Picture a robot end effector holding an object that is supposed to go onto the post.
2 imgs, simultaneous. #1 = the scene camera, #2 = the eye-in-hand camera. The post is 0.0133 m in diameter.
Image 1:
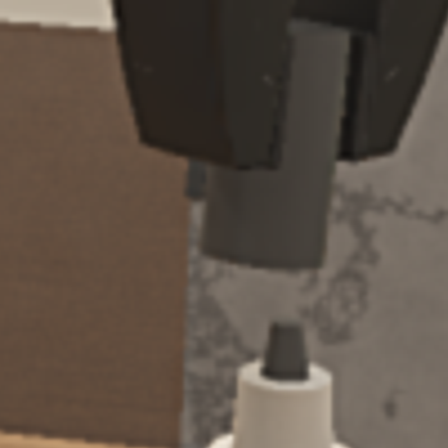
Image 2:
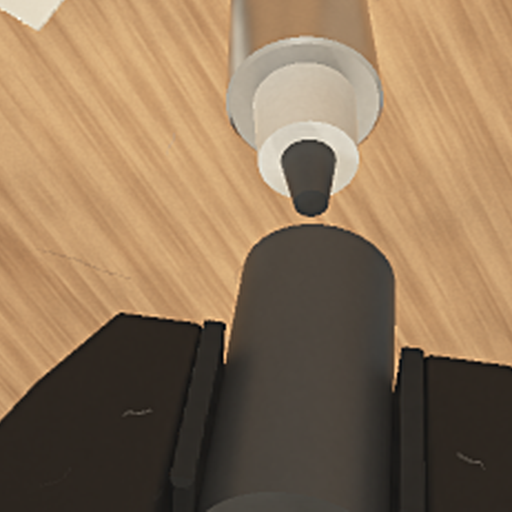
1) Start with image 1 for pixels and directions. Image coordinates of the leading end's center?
(260, 258)
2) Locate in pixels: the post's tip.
(287, 320)
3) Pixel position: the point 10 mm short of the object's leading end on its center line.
(269, 181)
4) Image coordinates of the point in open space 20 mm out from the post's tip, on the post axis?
(293, 169)
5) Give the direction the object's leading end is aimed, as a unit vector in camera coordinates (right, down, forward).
[-0.11, 0.99, -0.02]
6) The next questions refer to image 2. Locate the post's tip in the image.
(311, 203)
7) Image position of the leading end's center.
(318, 280)
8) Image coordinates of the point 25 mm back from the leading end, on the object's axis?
(296, 492)
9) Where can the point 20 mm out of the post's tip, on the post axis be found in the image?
(320, 347)
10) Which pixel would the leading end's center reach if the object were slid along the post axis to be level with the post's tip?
(315, 230)
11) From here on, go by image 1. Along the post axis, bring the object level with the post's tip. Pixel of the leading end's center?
(258, 315)
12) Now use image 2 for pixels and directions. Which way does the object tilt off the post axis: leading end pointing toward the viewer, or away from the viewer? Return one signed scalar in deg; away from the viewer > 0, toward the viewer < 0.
1
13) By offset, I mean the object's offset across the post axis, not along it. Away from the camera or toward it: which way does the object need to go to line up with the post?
toward
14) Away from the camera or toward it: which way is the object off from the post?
away
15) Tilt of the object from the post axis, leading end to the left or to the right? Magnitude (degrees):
Right, 7°
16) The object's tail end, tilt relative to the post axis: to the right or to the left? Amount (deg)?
Left, 7°
